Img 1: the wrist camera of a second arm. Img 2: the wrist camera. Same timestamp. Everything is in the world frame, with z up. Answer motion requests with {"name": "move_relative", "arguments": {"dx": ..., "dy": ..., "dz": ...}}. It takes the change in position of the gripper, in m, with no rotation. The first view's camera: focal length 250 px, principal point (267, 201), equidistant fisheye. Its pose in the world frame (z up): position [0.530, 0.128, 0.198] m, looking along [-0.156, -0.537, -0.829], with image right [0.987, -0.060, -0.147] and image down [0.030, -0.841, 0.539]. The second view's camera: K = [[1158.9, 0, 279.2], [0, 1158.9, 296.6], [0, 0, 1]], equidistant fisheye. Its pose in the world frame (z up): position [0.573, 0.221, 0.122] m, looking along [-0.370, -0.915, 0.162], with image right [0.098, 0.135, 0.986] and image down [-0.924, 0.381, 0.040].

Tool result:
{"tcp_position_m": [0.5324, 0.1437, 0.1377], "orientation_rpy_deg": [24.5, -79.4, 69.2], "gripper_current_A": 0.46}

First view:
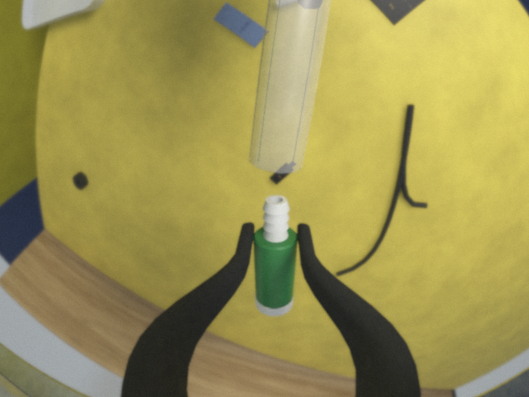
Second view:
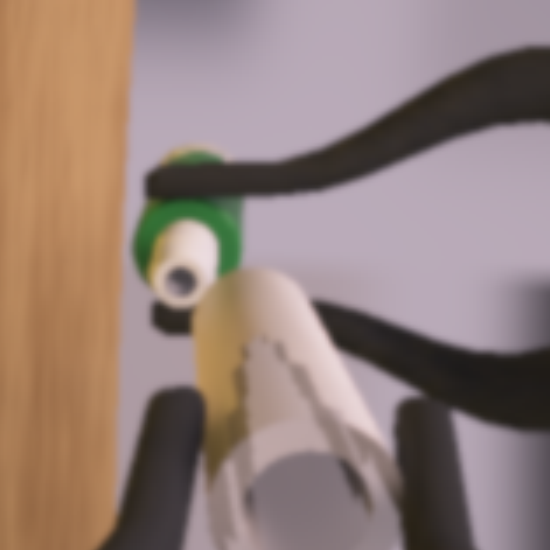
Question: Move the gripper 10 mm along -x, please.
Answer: {"name": "move_relative", "arguments": {"dx": -0.0100, "dy": 0.0000, "dz": 0.0000}}

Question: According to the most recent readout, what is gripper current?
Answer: 0.46 A

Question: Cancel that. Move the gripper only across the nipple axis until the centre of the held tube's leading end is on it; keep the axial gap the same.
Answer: {"name": "move_relative", "arguments": {"dx": -0.0007, "dy": -0.0010, "dz": -0.0089}}
